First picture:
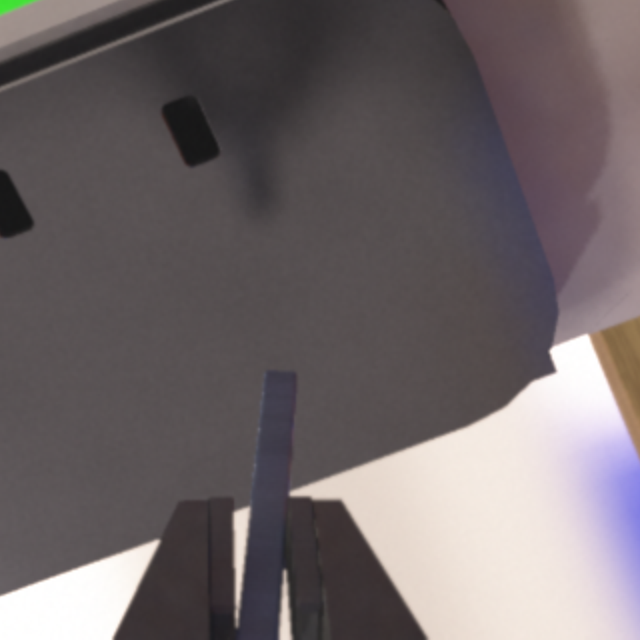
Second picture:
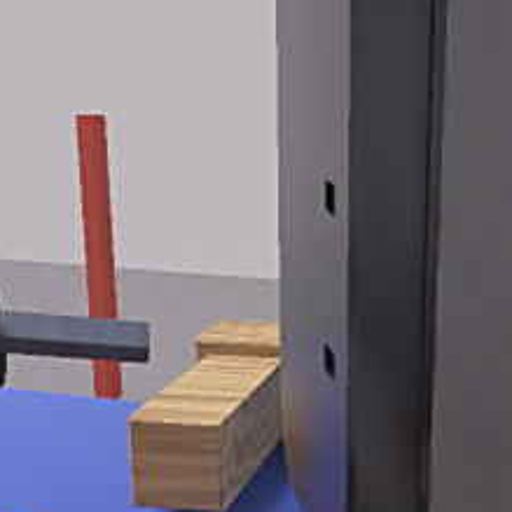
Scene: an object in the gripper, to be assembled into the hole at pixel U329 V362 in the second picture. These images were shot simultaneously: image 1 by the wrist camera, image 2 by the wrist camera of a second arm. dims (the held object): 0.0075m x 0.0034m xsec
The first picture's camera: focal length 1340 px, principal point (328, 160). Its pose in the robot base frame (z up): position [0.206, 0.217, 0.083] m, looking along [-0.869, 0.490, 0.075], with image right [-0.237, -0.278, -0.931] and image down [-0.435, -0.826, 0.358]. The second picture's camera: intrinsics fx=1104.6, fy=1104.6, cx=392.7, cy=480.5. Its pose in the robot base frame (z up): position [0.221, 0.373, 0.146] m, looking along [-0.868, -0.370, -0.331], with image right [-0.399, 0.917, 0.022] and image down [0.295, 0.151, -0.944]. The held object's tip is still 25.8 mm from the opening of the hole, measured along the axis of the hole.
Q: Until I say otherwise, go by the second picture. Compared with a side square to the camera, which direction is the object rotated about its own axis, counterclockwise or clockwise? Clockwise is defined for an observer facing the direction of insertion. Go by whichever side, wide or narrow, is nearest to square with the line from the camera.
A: clockwise

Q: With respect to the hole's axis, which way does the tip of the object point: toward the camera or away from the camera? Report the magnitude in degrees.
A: away, 1.0°

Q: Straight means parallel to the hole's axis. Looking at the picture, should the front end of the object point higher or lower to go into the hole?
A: higher

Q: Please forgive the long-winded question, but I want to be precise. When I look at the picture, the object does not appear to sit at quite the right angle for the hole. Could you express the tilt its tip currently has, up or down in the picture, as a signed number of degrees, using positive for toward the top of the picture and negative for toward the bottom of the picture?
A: -6.2°

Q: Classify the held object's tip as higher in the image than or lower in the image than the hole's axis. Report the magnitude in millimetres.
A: higher, 4.0 mm

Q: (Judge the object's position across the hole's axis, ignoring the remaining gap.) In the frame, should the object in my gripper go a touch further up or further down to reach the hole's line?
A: down

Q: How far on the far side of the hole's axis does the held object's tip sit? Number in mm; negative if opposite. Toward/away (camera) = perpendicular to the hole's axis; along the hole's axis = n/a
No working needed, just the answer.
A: 21.9

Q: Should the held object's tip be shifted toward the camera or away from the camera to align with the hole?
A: toward

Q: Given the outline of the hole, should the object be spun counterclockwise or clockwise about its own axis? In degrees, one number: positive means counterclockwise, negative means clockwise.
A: 23.9
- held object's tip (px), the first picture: (279, 400)
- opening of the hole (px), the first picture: (191, 131)
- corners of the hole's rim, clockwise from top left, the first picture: (158, 107), (194, 93), (223, 155), (188, 169)
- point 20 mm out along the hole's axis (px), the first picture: (188, 204)
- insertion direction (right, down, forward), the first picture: [-0.08, -0.39, 0.92]
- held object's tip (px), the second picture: (149, 343)
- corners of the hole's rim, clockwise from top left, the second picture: (324, 342), (334, 354), (334, 384), (324, 370)
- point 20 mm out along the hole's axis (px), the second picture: (194, 367)
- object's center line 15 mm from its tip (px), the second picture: (53, 335)
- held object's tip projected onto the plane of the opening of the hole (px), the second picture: (305, 338)
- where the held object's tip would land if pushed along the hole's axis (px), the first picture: (270, 283)

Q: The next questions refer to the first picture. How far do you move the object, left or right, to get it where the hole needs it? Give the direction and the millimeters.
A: 8.9 mm left

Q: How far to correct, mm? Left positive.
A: 8.9 mm

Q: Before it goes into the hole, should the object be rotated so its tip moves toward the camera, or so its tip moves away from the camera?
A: It should be rotated so its tip moves away from the camera.

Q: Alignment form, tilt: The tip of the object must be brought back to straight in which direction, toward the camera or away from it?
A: The tip must be brought back 2.6° away from the camera.
